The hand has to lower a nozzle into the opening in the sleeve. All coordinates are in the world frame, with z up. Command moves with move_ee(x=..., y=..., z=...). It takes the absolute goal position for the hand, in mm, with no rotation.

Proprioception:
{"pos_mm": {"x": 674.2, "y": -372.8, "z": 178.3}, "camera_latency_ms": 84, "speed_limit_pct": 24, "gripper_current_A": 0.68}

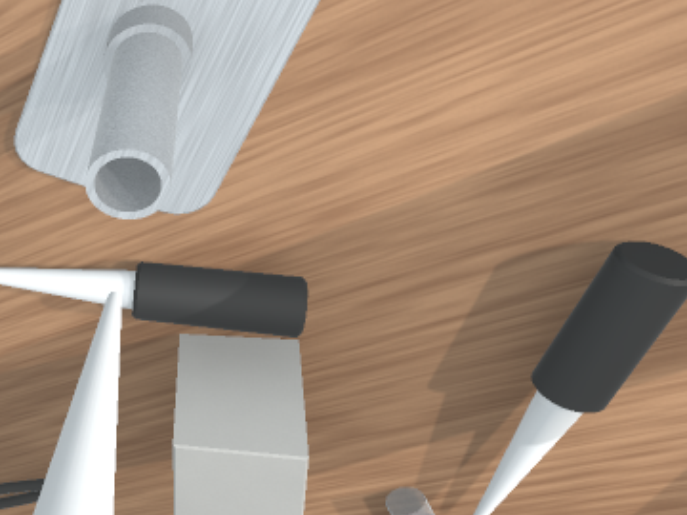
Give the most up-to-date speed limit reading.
24%

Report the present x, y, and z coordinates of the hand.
{"x": 674.2, "y": -372.8, "z": 178.3}

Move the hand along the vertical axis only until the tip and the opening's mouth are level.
move_ee(x=674.2, y=-372.8, z=141.5)
